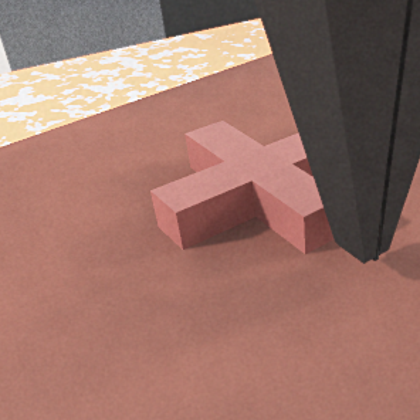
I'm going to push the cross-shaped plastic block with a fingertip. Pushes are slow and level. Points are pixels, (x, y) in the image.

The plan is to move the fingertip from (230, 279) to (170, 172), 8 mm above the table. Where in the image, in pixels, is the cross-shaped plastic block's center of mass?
(259, 180)

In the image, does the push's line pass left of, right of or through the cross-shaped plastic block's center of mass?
Left of it

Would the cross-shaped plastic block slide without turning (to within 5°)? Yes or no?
No
